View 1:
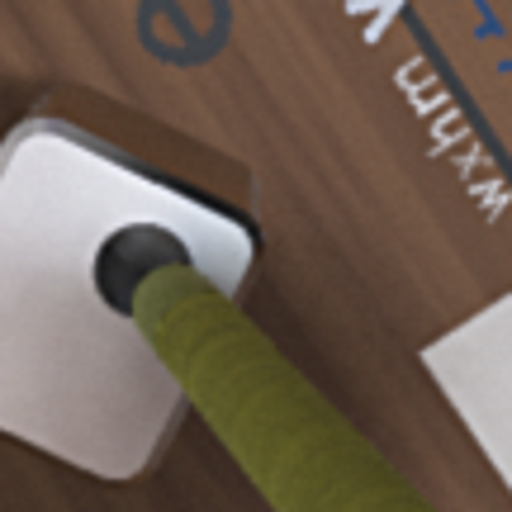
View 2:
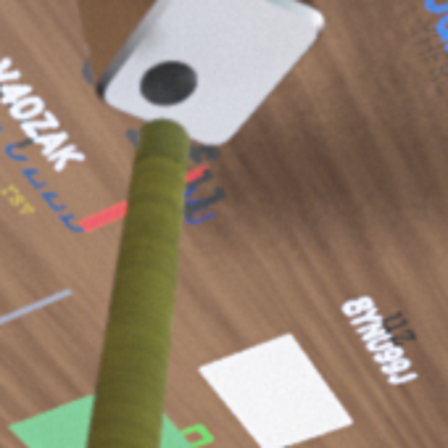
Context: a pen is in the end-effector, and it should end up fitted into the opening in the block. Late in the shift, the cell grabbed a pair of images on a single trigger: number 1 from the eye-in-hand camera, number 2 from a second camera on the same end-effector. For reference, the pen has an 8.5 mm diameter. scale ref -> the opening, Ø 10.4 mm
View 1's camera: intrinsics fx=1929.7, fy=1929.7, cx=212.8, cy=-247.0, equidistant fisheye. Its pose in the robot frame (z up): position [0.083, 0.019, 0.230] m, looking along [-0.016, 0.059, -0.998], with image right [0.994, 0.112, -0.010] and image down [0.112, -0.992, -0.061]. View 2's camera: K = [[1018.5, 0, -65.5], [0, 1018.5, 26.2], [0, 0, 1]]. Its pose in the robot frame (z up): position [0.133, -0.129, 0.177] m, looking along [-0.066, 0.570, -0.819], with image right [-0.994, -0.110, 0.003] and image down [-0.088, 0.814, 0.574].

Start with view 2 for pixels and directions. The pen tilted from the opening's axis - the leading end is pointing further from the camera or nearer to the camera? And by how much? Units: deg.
9° further

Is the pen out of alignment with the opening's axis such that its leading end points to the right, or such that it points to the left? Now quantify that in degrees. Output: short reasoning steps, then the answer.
Leading end at (164, 135)
50 mm back along its center line: (133, 368)
If it were straight, that would be at (238, 398)
The difference has a component of 91.8 px to the left
At about 8.06 px/mm, that's 91.8 / 8.06 = 11.4 mm
Its back end leans asin(11.4 / 50) = 13° that way, so its leading end points to the right
Answer: 13° right

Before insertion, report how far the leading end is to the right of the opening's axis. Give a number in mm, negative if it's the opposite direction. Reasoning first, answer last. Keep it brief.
Leading end at (164, 135), opening at (168, 83)
Gap along the axis ≈ 14.0 mm
Pushed straight in, it lands at (149, 83)
Its miss has a component of 18.2 px to the left
Scale that way ≈ 5.76 px/mm
Offset = 18.2 / 5.76 = 3.2 mm
Answer: -3.2
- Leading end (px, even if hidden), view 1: (172, 303)
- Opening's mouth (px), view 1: (143, 271)
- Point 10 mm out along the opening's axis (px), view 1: (138, 292)
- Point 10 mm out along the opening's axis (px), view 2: (179, 120)
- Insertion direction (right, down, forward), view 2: [0.00, -0.57, 0.82]
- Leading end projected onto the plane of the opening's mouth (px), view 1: (176, 273)

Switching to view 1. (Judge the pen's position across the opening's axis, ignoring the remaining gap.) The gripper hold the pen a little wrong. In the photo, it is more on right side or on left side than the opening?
Right side

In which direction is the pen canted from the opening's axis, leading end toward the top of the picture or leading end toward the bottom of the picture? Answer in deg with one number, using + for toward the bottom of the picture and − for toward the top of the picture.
-4

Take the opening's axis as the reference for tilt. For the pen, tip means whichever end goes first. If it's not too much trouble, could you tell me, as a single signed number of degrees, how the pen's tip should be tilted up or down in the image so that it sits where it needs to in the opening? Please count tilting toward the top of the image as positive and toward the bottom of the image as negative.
-4°
